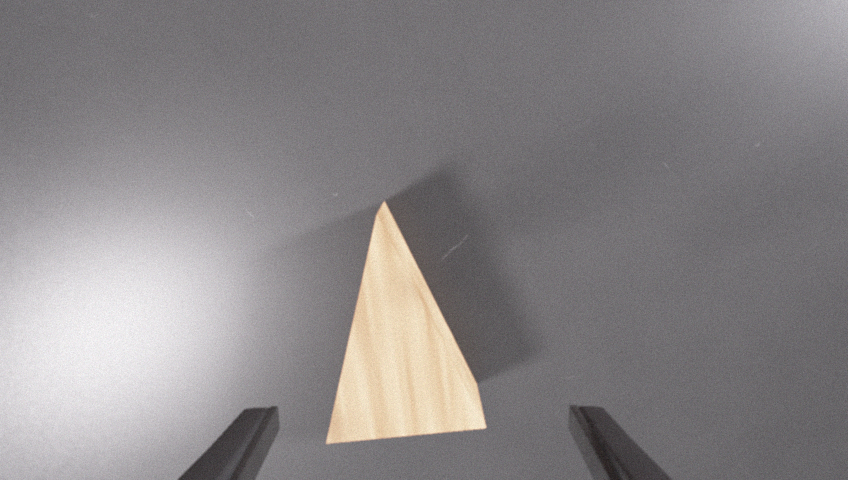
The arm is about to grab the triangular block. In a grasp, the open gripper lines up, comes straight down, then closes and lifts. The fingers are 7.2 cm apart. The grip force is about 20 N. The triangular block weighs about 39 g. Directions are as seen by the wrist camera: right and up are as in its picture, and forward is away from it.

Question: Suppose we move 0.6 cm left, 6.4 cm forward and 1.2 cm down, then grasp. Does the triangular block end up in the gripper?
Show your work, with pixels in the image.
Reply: Open fingertips: (313, 386) and (501, 385)
Their height above the table: 1.0 cm
Way in: clear.
The fingers overlap it by 2.0 cm from their tips.
Width at the pads: 5.2 cm
Once gripped, the pads press on it about 20° from head-on.
Weight: about 39 g
Center of mass: (399, 347), 1.8 cm horizontally from the middle of where it's gripped
The pads can hold that.
Answer: Yes

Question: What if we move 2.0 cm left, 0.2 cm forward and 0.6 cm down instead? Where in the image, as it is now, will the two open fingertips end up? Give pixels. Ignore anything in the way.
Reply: (203, 436) and (487, 434)

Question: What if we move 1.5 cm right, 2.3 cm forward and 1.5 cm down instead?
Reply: (351, 437) and (593, 435)

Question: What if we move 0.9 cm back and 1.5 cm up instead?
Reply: (267, 365) and (579, 364)

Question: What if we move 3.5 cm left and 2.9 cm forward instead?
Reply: (194, 382) and (426, 381)
